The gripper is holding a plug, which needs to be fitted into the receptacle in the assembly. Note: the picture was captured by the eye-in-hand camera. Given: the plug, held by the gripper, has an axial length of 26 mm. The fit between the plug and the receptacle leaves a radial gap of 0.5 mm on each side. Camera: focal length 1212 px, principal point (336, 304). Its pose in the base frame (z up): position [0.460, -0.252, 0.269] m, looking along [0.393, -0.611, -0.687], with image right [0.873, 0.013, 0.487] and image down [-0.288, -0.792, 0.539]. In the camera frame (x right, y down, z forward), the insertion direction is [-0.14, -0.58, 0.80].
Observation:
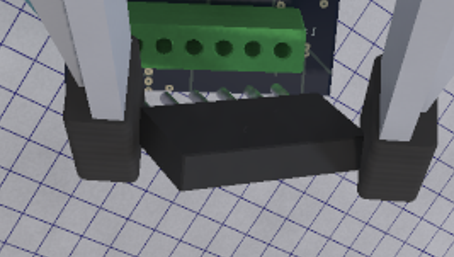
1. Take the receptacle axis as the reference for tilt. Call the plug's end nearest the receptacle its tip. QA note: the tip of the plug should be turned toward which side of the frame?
Right
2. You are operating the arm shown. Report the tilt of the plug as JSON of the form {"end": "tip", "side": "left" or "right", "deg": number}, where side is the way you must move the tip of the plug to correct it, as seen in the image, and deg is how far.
{"end": "tip", "side": "right", "deg": 21}
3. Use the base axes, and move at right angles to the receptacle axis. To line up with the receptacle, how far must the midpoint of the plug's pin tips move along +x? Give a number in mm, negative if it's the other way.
0.8
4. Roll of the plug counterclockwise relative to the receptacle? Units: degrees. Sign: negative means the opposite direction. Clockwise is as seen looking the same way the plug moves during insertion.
-4
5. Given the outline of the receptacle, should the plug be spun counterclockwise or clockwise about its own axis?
Counterclockwise
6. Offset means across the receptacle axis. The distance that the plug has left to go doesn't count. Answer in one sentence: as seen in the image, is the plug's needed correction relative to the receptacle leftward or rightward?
Its needed correction is rightward.
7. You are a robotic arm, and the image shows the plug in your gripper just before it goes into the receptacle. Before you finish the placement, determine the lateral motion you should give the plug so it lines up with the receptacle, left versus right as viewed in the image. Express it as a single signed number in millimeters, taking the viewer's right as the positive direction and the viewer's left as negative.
+1.1 mm
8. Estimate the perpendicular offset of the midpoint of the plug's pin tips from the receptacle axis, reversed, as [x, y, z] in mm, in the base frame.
[0.8, 3.4, 0.2]
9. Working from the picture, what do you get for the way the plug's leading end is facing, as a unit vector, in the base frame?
[0.00, -0.02, -1.00]
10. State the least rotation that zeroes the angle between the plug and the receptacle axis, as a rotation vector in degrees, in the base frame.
[-1, -21, 0]
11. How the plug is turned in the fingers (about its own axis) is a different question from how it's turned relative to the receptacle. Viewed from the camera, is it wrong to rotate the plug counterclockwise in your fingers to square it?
No
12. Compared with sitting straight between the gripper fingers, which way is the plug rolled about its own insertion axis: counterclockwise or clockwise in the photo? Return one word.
clockwise
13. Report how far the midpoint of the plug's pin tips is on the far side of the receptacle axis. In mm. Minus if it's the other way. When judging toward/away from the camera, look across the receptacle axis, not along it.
3.3
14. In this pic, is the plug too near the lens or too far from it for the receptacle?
Too far
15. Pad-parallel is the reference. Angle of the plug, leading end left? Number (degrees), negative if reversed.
27
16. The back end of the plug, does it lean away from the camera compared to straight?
Yes
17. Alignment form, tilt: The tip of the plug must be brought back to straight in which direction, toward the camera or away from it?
The tip must be brought back 2° away from the camera.
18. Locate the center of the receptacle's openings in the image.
(208, 48)
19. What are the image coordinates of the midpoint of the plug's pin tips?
(207, 94)
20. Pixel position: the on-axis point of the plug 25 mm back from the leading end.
(275, 160)
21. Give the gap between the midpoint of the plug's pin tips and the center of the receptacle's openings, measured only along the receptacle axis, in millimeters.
10.8 mm
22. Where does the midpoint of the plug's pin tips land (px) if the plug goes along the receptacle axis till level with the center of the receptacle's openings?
(204, 66)
